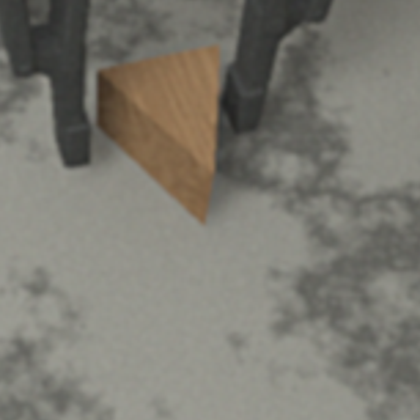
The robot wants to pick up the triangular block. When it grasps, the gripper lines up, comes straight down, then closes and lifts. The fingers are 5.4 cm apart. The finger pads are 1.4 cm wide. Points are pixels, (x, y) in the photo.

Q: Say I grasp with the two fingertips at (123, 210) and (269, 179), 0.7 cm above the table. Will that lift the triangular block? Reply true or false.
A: true
